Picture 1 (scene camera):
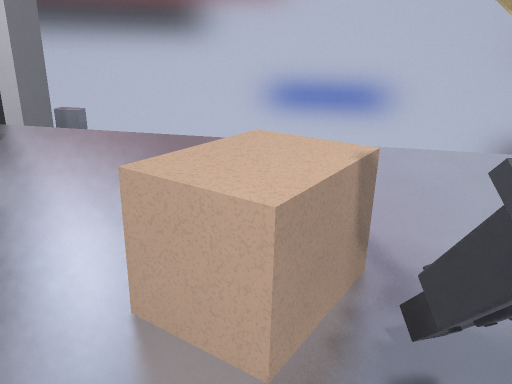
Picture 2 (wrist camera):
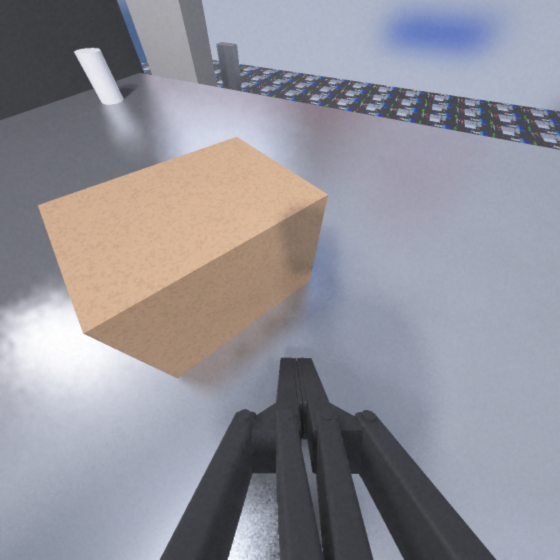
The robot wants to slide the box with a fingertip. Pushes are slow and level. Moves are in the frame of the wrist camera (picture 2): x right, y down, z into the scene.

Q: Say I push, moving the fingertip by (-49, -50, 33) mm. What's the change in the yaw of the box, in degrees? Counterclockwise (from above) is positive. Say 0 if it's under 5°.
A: 0

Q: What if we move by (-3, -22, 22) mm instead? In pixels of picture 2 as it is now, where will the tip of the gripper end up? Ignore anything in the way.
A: (288, 325)

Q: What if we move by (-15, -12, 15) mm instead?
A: (271, 343)
